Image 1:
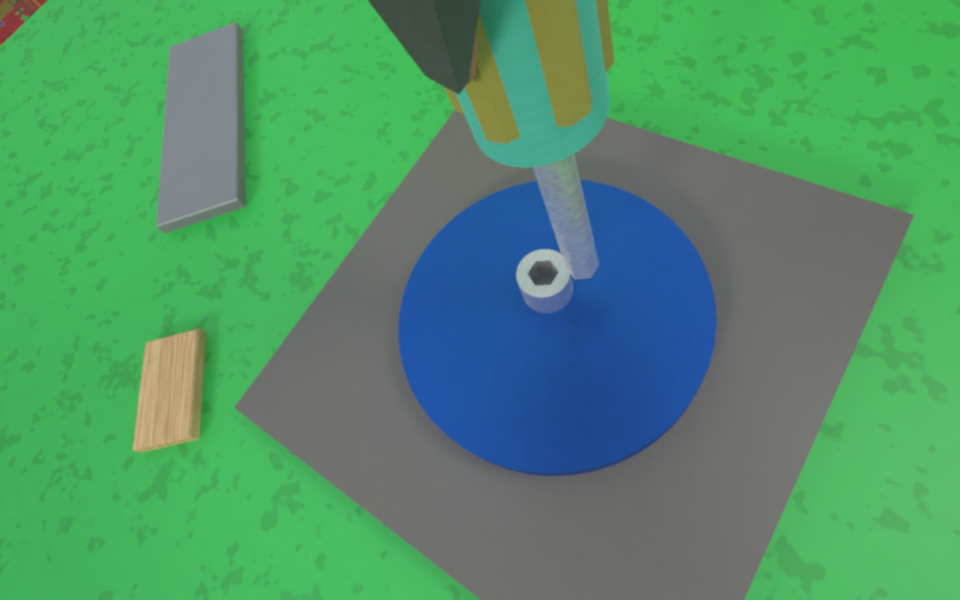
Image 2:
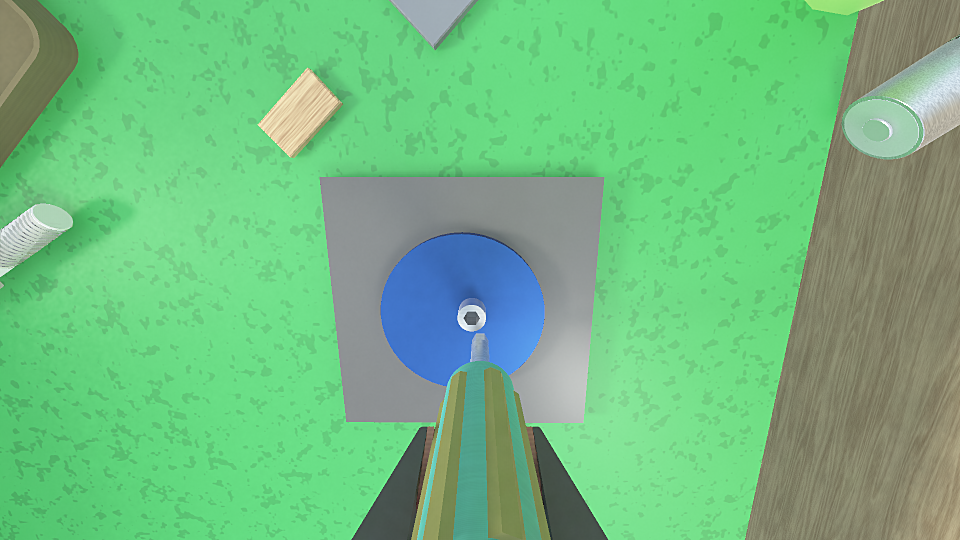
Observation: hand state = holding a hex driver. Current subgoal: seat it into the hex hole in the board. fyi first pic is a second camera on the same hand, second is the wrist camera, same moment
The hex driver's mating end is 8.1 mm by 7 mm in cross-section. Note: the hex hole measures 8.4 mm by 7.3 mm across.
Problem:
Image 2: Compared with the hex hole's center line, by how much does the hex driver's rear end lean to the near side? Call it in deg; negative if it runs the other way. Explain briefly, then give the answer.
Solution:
Tip at (480, 339)
50 mm back along its center line: (480, 388)
If it were straight, that would be at (479, 401)
The difference has a component of 12.4 px to the near side
At about 2.46 px/mm, that's 12.4 / 2.46 = 5.0 mm
Its rear end leans asin(5.0 / 50) = 6° that way, so its tip points to the far side
Answer: +6
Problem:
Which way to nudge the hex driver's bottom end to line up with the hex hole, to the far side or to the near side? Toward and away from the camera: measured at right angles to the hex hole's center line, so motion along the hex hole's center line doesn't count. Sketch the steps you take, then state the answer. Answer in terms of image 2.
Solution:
Image 2: tip at (480, 339), hex hole at (471, 318)
Image 1: tip at (583, 267), hex hole at (543, 272)
Let g be the gap along the axis, d the offset away from image 2's camera, and s the offset to the right in image 2
s ≈ 4.7 mm
In image 2 it looks 10.3 mm out along the axis: 0.38 g + 0.92 d - 0.03 s = 10.3
In image 1 it looks -1.3 mm out along the axis: 0.46 g - 0.64 d + 0.62 s = -1.3
Solving: g = 4.2 mm, d = 9.6 mm
Answer: near side
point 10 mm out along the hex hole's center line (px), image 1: (538, 254)
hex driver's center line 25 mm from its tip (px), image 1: (566, 209)
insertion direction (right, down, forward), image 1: [0.22, 0.40, 0.89]
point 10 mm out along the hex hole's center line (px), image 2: (471, 326)
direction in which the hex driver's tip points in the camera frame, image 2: [0.00, -0.15, 0.99]
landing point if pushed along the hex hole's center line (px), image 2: (480, 336)
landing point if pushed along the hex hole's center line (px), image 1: (583, 274)
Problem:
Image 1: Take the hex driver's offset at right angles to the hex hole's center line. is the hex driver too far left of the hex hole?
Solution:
no
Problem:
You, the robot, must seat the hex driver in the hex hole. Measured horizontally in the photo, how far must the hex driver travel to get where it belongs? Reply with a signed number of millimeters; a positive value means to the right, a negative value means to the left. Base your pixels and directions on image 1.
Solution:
-10.3 mm
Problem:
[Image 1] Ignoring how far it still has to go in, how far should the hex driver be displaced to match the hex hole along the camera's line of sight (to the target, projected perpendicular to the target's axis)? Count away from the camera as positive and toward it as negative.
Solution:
+2.9 mm
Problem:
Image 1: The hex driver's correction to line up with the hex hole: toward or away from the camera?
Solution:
Away
